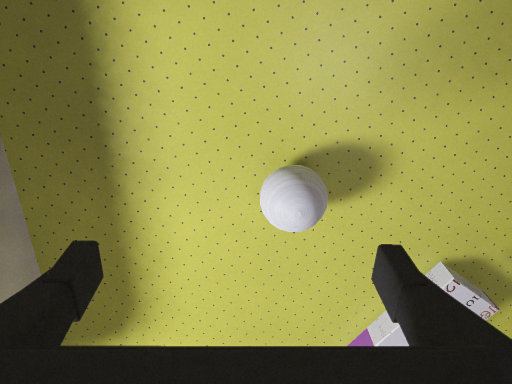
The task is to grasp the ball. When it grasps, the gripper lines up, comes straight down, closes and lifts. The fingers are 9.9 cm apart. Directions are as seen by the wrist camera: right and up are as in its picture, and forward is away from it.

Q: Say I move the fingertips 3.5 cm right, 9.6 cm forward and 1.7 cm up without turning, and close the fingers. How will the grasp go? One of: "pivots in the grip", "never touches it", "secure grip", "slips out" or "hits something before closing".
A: secure grip
